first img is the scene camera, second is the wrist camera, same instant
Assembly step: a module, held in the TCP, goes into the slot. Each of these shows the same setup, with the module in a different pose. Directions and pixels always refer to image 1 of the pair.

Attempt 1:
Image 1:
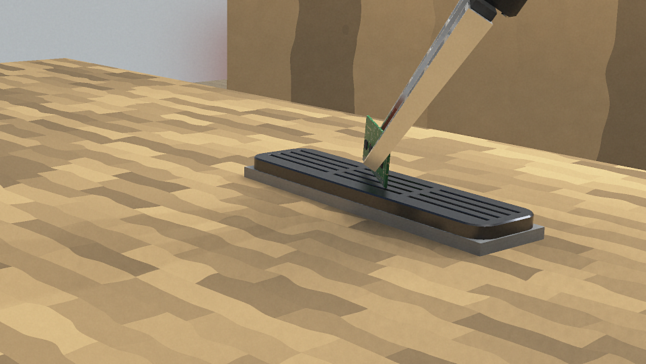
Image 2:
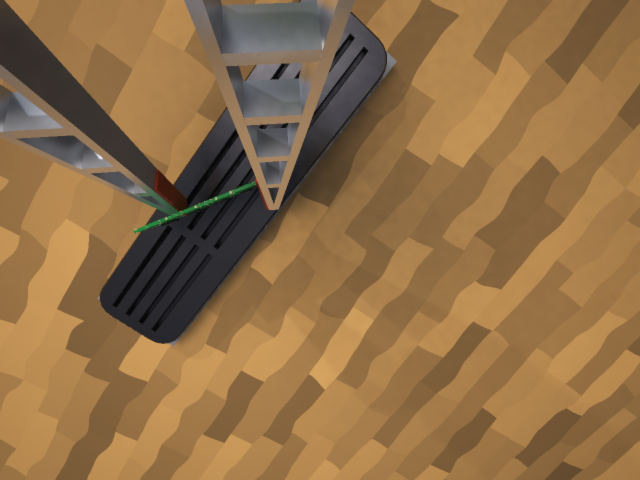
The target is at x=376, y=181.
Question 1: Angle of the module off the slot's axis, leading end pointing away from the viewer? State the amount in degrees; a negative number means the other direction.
3
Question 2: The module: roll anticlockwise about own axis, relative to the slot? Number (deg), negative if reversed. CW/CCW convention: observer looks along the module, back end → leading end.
-29
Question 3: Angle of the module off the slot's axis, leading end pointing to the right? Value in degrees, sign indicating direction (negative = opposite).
-3
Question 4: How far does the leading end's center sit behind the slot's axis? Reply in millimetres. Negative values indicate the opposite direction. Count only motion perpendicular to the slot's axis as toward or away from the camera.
9.2
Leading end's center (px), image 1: x=374, y=173

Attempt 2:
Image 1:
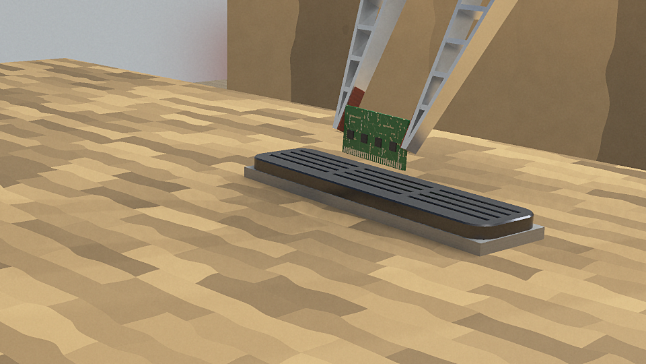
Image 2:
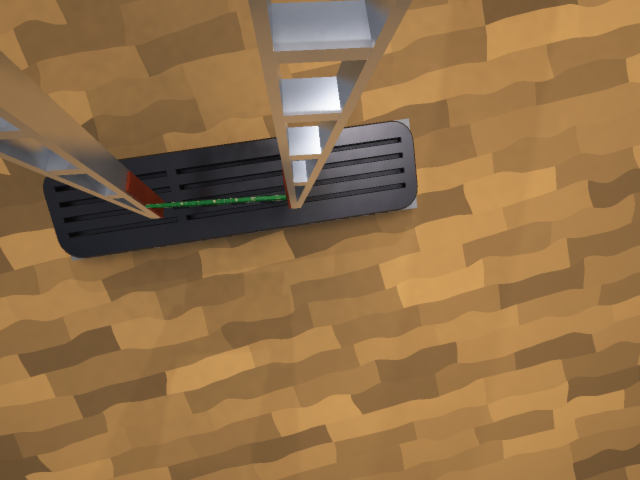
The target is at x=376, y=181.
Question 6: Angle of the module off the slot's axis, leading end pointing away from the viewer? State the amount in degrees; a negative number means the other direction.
-2
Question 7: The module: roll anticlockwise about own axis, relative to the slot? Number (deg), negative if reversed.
-4
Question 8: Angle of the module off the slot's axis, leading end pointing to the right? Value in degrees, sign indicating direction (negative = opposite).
-2
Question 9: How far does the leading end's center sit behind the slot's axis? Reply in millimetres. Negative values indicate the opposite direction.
-2.6
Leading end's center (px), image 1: x=372, y=161

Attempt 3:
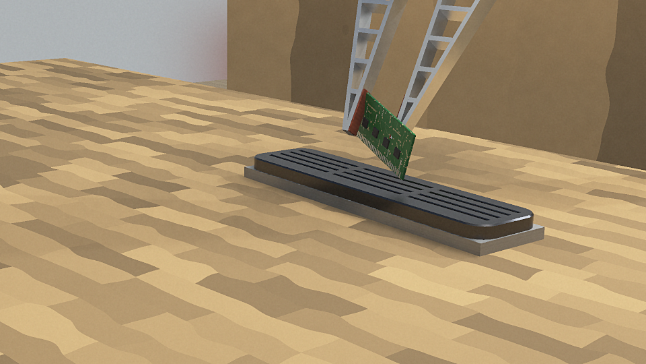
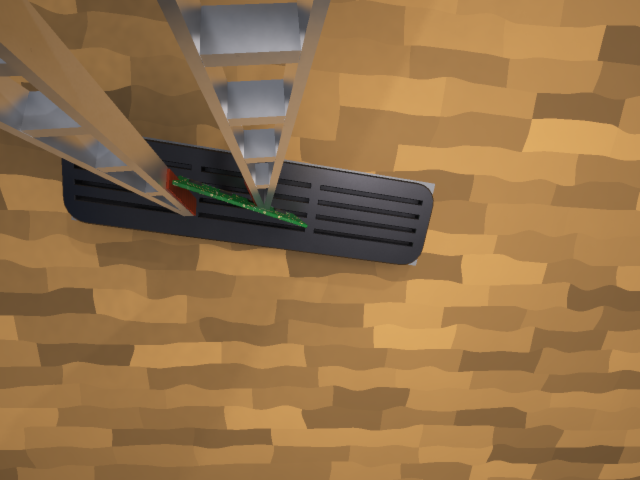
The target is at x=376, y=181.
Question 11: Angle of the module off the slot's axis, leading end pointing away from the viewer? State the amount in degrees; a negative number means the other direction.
12
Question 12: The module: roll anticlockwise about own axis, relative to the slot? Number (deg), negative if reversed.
-13
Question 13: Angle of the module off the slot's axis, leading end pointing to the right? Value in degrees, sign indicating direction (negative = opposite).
-11
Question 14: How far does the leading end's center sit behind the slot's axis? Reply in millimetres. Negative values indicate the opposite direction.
8.9
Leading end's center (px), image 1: x=378, y=156

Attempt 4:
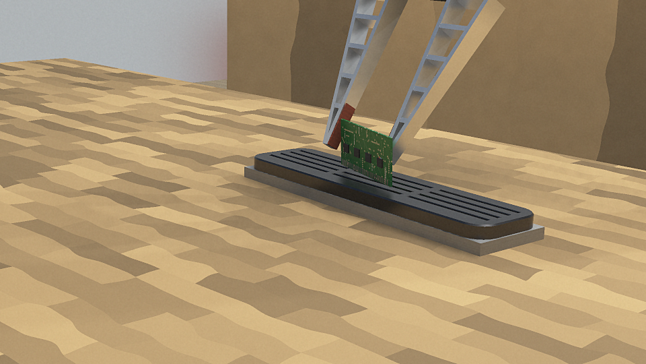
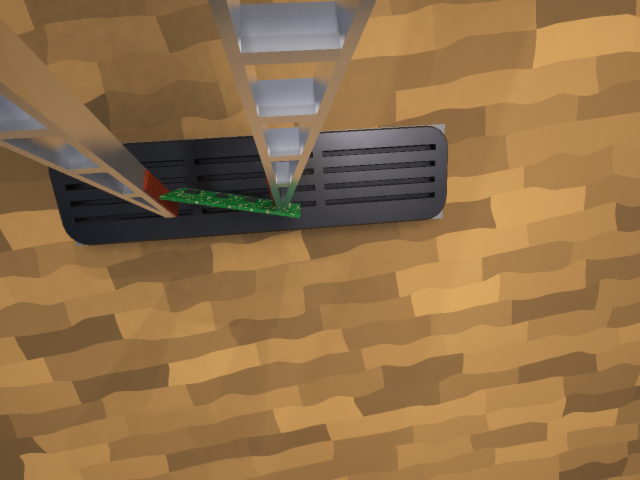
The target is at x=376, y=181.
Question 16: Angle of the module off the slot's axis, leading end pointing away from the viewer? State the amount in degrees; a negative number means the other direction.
2
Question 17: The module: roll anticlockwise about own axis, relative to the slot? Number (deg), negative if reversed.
-12
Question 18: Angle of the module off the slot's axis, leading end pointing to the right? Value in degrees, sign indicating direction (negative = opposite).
2
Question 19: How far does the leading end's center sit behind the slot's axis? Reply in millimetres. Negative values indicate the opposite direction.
3.8
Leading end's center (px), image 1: x=365, y=175

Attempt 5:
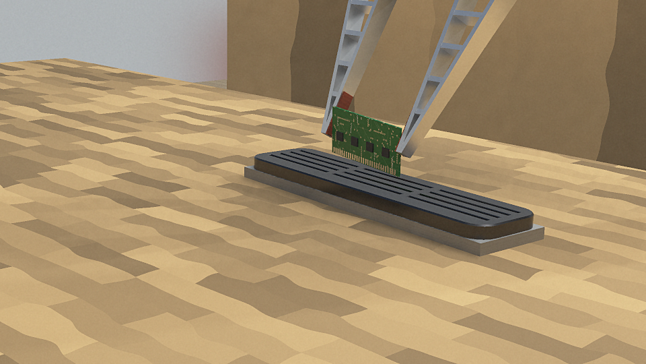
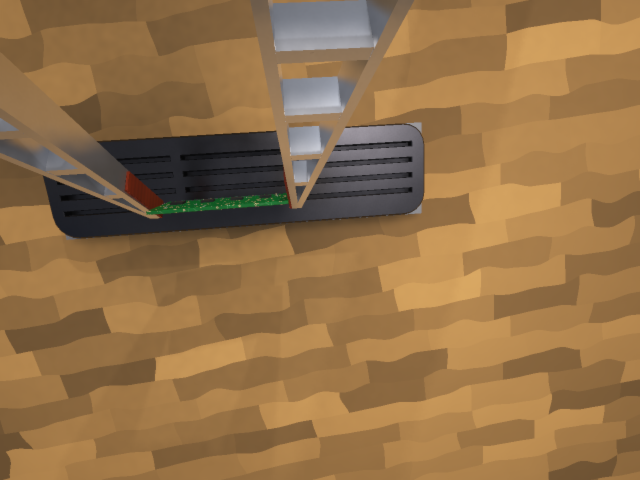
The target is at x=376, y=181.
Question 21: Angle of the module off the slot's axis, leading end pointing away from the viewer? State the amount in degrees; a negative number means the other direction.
6
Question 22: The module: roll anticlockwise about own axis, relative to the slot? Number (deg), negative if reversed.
0
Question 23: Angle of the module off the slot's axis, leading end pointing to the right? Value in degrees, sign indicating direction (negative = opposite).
1
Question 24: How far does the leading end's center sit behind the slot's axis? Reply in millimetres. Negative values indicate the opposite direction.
-0.7
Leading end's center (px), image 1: x=364, y=164
